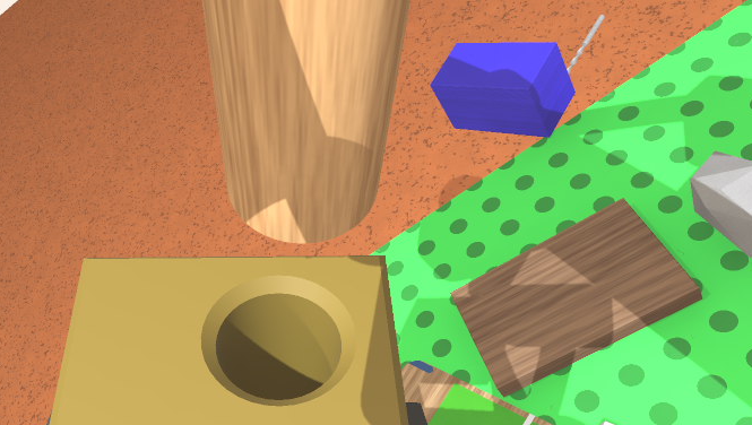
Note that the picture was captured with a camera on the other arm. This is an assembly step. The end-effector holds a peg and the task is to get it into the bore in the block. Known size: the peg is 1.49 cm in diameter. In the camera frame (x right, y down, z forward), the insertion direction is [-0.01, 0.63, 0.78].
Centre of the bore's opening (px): (278, 336)
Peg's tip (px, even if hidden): (302, 187)
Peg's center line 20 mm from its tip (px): (305, 28)
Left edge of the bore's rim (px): (215, 334)
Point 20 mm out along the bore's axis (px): (279, 234)
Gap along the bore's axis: 27.6 mm
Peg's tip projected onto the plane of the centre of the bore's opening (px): (296, 339)
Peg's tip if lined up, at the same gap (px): (279, 184)
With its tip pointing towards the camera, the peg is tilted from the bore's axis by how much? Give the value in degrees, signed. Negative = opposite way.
-8
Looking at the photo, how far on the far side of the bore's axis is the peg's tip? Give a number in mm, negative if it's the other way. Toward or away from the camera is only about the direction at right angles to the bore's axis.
-0.4
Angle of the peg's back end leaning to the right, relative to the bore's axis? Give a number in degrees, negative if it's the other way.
-1
